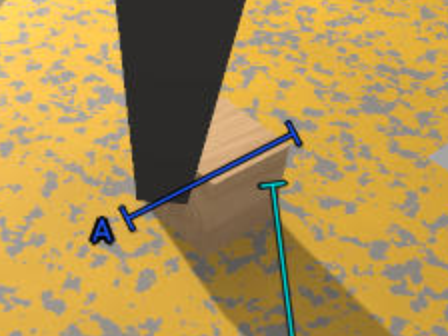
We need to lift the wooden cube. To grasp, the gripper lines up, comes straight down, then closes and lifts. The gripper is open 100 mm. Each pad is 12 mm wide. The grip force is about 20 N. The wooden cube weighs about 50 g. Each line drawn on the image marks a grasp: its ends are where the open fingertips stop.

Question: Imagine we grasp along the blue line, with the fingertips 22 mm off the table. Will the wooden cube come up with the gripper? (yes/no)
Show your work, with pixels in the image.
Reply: Open fingertips: [127, 218] and [293, 133]
Way in: clear.
The fingers overlap it by 21 mm from their tips.
Width at the pads: 43 mm
Once gripped, the pads press on it head-on.
Weight: about 50 g
Center of mass: [213, 174], 1 mm horizontally from the middle of where it's gripped
The pads can hold that.
Answer: yes
